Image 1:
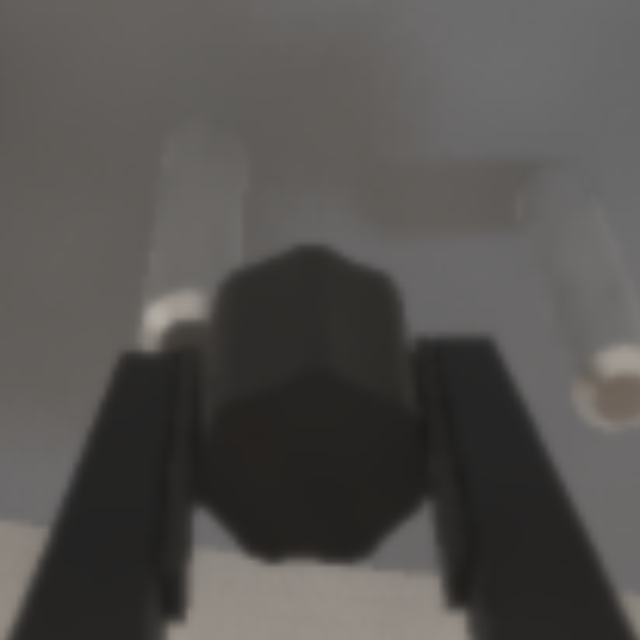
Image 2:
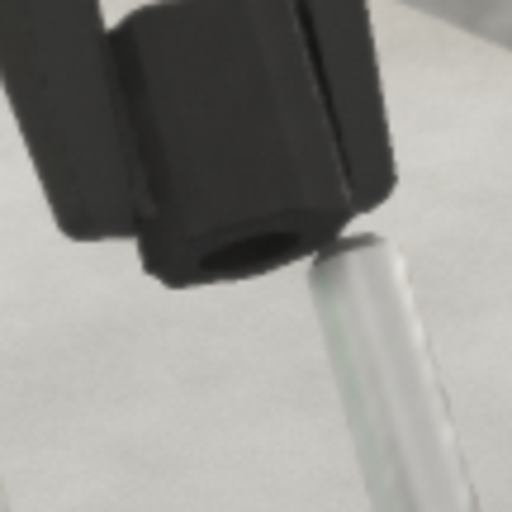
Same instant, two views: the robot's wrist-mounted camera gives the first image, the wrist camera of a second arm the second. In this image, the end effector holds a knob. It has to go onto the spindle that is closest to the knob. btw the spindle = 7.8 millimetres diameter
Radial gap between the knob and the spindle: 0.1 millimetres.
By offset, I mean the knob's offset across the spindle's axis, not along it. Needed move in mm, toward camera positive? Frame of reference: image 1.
-1 mm
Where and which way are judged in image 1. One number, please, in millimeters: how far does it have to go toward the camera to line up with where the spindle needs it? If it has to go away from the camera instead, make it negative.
-1 mm
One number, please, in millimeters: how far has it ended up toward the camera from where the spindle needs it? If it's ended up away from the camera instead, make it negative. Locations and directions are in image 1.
+1 mm
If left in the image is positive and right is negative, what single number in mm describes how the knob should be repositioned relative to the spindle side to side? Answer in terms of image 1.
+9 mm
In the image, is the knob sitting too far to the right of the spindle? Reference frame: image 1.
Yes
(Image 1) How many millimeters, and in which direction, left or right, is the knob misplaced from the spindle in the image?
9 mm, right
